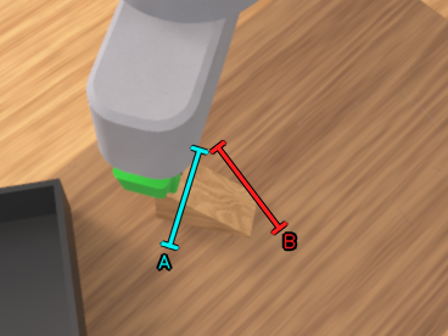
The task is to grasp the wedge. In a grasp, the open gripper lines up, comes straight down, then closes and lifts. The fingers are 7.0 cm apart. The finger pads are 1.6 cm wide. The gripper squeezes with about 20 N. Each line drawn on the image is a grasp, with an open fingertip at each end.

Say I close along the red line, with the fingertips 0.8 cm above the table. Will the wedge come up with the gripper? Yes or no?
No
